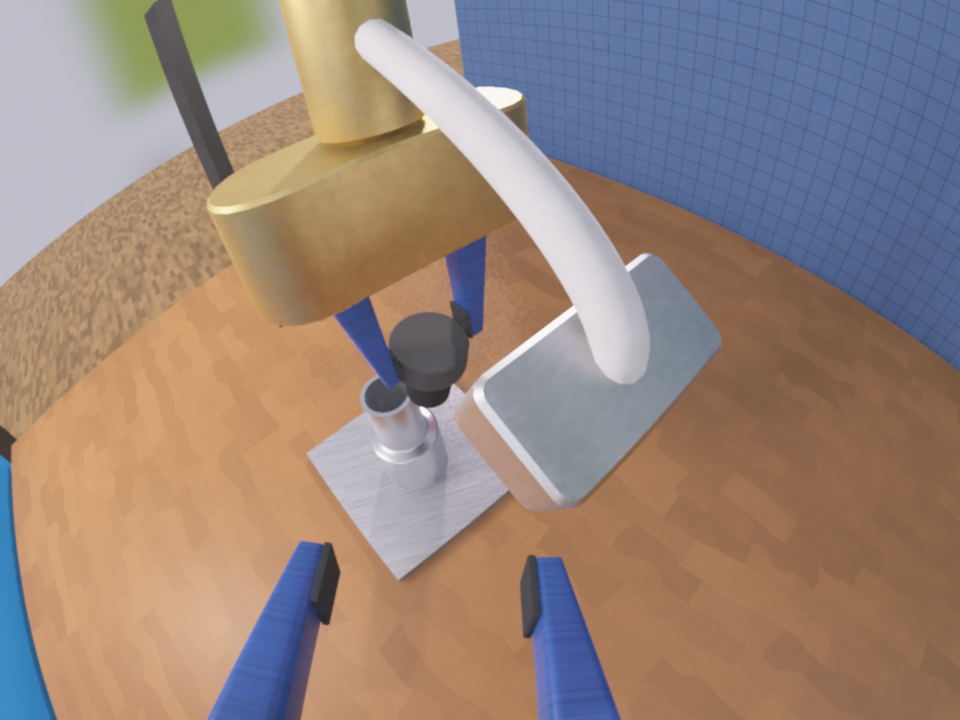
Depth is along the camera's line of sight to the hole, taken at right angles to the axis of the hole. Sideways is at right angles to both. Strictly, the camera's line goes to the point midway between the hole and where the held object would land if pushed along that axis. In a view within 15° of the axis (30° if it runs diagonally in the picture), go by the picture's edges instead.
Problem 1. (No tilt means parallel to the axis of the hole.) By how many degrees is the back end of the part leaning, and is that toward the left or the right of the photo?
9°, toward the right.

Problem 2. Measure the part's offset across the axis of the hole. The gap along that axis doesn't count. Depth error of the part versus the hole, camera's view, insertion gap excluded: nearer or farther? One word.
nearer

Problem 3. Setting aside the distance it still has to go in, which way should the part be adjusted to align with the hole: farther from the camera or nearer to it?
Farther

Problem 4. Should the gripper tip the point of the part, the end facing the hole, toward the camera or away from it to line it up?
Toward the camera

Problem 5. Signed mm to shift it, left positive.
25.4 mm
